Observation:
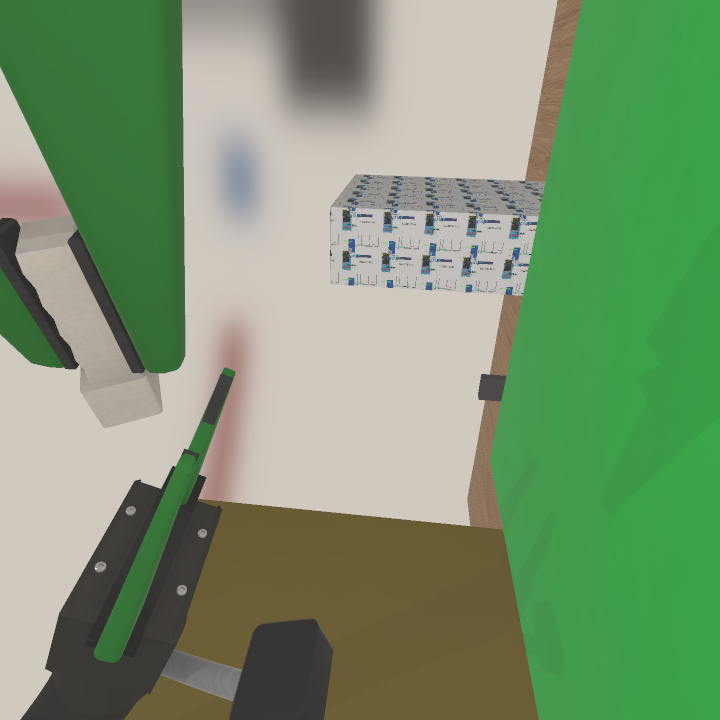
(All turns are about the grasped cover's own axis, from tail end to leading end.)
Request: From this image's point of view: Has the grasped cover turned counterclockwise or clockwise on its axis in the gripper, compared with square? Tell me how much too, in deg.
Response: Counterclockwise, 25 deg
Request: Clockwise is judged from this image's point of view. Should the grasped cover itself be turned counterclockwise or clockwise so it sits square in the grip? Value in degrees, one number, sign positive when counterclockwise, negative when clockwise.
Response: -25
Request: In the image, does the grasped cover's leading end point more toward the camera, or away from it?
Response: Away
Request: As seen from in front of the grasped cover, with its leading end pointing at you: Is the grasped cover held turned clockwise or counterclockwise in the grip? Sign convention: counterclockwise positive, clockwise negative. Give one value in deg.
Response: -25
